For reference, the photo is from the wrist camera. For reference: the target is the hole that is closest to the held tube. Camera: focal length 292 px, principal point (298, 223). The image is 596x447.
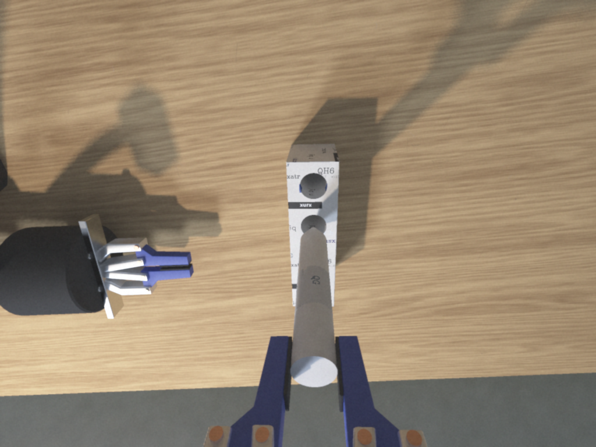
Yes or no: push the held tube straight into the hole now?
Yes. It's lined up and straight, so push it straight in.

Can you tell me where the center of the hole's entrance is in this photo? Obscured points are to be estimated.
(313, 226)

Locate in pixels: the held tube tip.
(313, 230)

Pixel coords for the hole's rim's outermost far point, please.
(313, 237)

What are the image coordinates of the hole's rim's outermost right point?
(326, 226)

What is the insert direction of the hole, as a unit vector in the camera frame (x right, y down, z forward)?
[0.05, -0.46, 0.89]

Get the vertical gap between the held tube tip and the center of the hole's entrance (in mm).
6 mm

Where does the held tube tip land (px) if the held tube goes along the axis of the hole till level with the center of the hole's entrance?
(313, 226)
